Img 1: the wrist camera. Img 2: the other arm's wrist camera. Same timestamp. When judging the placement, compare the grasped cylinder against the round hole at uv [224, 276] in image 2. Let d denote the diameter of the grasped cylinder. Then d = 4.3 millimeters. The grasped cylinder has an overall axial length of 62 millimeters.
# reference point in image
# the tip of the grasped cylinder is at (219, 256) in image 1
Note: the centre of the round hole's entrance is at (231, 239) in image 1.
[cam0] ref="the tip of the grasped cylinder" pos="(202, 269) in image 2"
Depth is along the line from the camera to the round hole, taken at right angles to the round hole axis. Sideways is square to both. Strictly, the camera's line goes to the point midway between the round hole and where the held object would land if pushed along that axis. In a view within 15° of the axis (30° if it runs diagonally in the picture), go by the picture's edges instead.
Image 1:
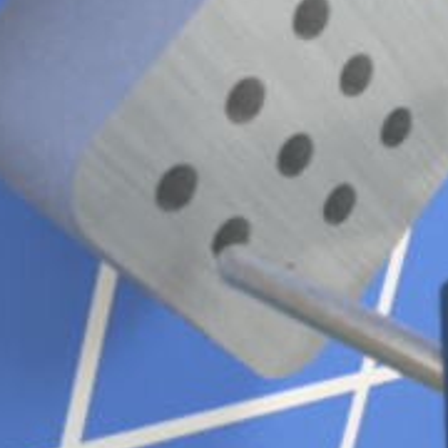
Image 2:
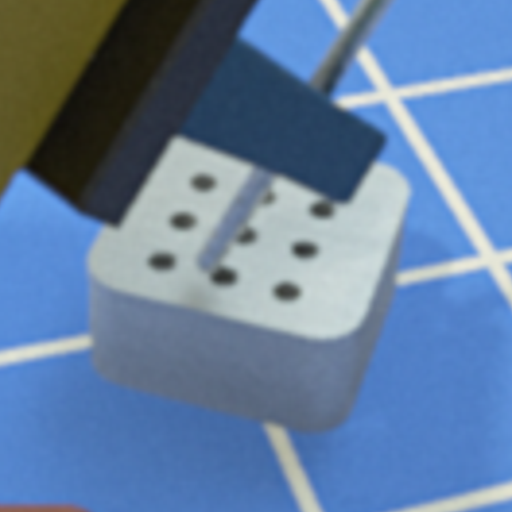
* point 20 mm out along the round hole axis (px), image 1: (370, 327)
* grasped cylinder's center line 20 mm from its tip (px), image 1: (401, 348)
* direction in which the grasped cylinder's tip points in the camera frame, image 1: [-0.89, -0.40, 0.24]
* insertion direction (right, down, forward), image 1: [-0.72, -0.32, 0.61]
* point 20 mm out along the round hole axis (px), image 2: (228, 183)
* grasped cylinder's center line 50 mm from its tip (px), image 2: (350, 41)
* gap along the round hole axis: 3 mm
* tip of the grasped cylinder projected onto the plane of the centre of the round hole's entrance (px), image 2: (202, 281)
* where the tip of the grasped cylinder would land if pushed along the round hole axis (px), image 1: (201, 244)
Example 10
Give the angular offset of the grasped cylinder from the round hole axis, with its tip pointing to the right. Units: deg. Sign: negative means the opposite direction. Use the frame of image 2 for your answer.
-24
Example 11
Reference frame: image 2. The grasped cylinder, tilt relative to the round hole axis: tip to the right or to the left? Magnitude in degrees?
left, 24°
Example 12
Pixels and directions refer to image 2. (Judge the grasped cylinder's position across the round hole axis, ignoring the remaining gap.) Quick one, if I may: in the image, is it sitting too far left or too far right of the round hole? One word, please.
left
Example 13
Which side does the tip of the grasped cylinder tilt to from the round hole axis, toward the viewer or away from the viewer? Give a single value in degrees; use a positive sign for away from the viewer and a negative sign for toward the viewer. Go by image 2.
-1
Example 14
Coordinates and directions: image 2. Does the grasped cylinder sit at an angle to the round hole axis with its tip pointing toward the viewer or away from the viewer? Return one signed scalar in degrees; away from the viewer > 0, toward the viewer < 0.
-1
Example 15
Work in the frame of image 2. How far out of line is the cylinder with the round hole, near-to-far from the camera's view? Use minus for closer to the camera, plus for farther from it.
-1 mm
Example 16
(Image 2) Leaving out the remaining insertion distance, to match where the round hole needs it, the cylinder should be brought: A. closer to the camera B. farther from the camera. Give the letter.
B
